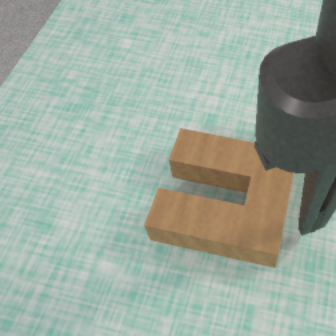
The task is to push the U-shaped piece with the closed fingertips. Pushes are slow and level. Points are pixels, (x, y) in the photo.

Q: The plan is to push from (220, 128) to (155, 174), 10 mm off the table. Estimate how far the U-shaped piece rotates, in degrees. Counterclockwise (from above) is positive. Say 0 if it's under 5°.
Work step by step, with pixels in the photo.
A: In the photo, it goes mostly left.
The center of mass is at (230, 195).
The push's line passes above the center of mass.
Pushing left, above the center of mass, turns it counterclockwise.
Answer: 29
